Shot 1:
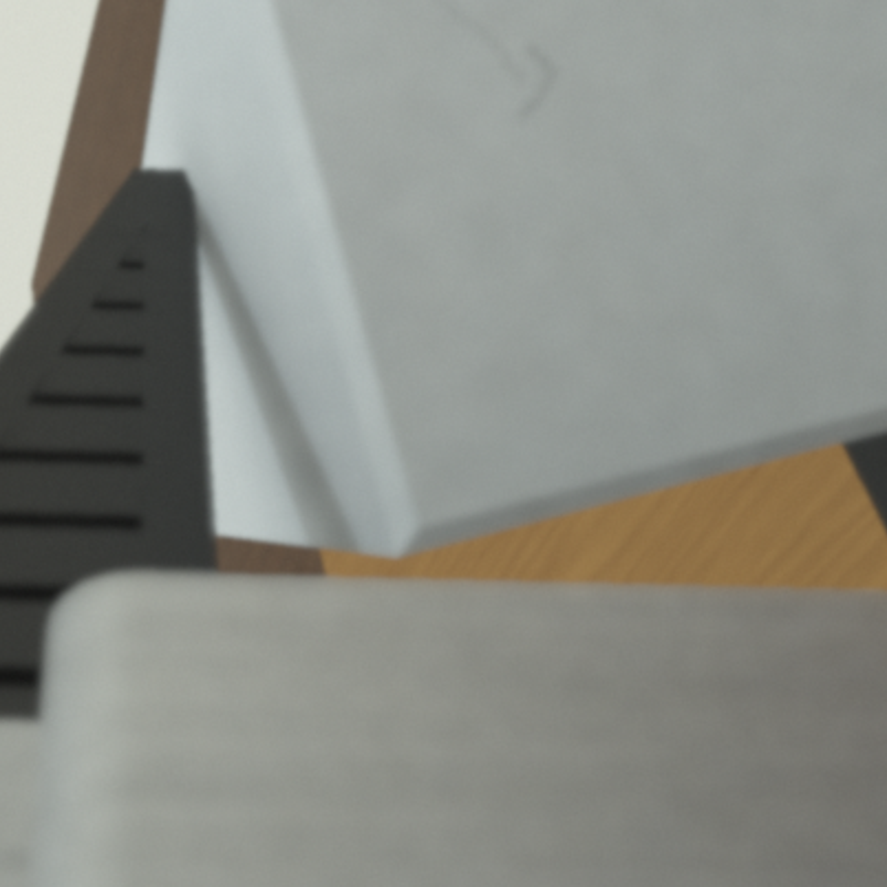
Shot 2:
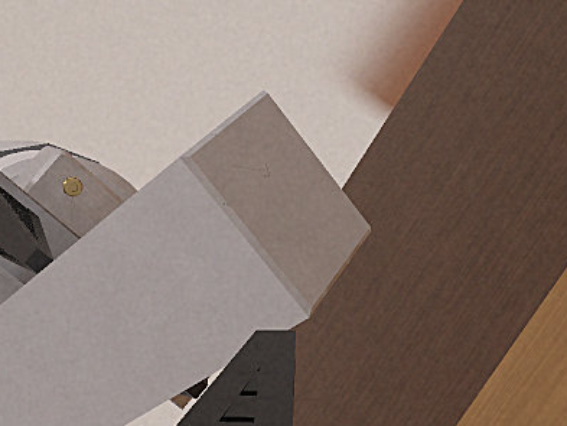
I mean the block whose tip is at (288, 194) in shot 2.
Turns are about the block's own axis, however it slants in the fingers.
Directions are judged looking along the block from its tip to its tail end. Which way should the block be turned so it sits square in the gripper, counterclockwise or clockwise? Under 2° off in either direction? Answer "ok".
counterclockwise
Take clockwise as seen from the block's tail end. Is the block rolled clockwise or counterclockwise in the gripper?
counterclockwise
